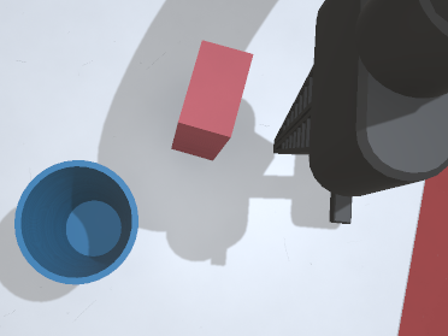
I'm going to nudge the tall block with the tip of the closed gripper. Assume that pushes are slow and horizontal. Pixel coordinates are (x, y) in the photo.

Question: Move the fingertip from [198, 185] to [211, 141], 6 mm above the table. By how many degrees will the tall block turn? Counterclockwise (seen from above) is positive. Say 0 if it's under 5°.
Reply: 19
